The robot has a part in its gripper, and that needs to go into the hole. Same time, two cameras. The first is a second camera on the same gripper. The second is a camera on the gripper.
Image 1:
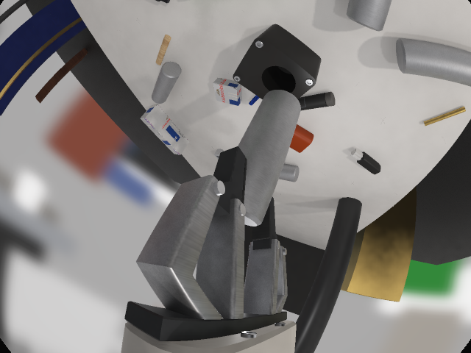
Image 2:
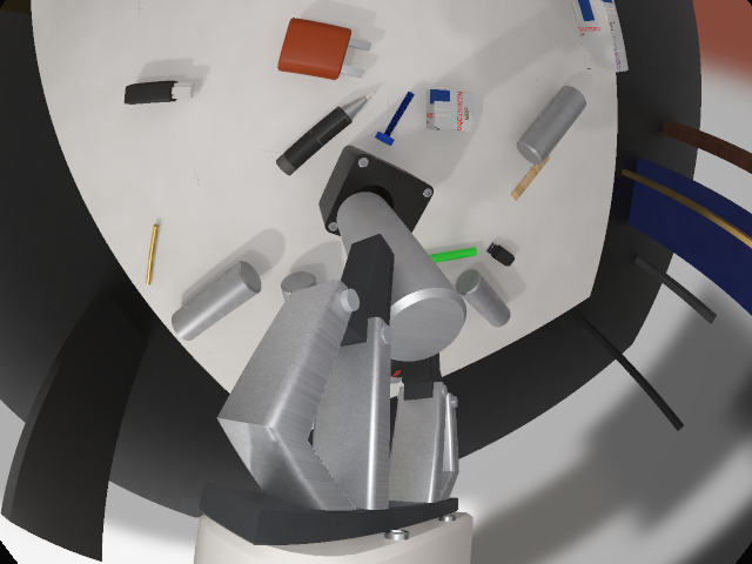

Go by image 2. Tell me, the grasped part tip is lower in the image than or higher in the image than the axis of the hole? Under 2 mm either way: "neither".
Higher
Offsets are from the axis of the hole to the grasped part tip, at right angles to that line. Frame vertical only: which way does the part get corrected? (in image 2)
Toward the bottom
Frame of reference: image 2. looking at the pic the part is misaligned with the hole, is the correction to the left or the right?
to the right
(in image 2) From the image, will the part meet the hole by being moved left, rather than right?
No
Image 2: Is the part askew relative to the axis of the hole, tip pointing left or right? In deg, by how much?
Right, 1.7°
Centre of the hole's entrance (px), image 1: (278, 81)
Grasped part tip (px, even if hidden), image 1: (282, 104)
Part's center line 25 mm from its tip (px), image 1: (273, 125)
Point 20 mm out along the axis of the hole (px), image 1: (271, 93)
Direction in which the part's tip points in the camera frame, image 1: [0.40, -0.82, 0.40]
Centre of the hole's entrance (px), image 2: (371, 207)
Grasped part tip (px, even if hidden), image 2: (363, 216)
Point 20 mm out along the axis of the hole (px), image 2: (379, 218)
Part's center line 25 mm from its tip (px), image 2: (373, 234)
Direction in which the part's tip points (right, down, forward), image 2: [-0.24, -0.54, 0.81]
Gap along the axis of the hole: 24.5 mm
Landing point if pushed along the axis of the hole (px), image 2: (354, 203)
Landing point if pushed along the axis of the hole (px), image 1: (289, 88)
